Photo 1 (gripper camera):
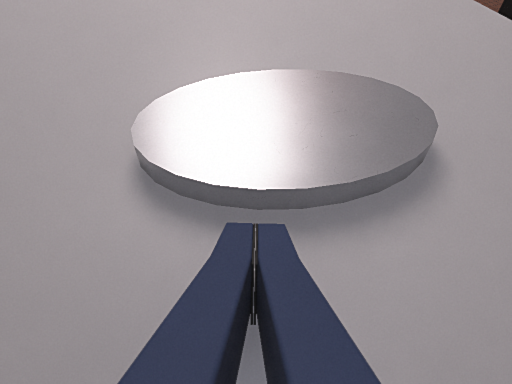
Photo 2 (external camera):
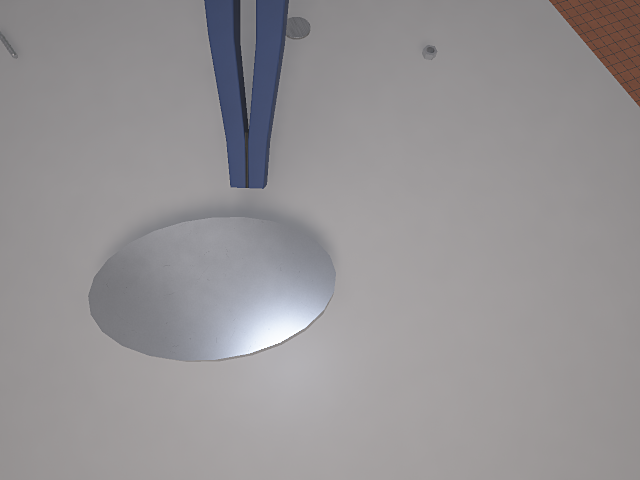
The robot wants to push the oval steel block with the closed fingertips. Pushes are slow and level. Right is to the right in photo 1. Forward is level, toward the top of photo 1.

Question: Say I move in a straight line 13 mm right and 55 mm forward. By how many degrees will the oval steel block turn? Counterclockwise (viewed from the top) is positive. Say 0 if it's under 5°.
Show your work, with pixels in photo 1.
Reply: The push goes from (255, 247) to (284, 142).
In photo 1, it goes mostly up.
The center of mass is at (286, 130).
The push's line passes through the center of mass.
Pushing up, through the center of mass, slides it with almost no turn.
Answer: 0
